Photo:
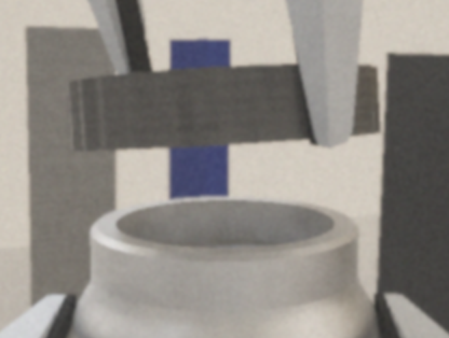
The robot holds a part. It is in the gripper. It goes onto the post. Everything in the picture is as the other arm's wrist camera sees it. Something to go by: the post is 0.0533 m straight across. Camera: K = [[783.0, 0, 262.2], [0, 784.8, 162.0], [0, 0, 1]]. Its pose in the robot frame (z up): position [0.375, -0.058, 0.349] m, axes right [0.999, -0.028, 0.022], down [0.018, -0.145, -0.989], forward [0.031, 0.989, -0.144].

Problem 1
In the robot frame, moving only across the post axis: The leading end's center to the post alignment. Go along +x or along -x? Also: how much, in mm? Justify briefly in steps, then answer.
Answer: Move right ≈ -0.2 mm, along [1.00, 0.02, 0.02]
Move farther from the camera ≈ 3.0 mm, along [-0.02, 1.00, 0.00]
x: -0.2 × 1.0 + 3.0 × -0.02 = -0.3 mm
Answer: -x, 0.3 mm
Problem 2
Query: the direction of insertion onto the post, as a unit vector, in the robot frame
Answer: [0.02, 0.00, -1.00]
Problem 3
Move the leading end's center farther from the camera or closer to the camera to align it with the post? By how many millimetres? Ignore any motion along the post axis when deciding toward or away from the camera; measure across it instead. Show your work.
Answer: Leading end at (226, 140), post at (225, 220)
Gap along the axis ≈ 16.5 mm
Pushed straight on, it lands at (226, 223)
Its miss has a component of 3.3 px closer to the camera
Scale that way ≈ 1.11 px/mm
Offset = 3.3 / 1.11 = 3.0 mm
Answer: Farther, 3.0 mm
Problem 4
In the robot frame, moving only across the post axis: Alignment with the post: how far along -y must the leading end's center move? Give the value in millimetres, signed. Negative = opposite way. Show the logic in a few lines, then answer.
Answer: Move right ≈ -0.2 mm, along [1.00, 0.02, 0.02]
Move farther from the camera ≈ 3.0 mm, along [-0.02, 1.00, 0.00]
y: -0.2 × 0.02 + 3.0 × 1.0 = 3.0 mm
Answer: -3.0
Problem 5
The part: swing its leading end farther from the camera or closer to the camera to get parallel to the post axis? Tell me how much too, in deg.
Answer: Farther, 5°
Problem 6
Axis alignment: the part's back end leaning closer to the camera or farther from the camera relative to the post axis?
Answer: Farther
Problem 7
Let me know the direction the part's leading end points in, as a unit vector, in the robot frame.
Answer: [0.08, -0.09, -0.99]
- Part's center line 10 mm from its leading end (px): (223, 89)
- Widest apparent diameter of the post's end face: 257 px
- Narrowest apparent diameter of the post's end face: 57 px
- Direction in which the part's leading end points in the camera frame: [0.06, 1.00, 0.05]
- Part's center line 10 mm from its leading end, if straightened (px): (226, 88)
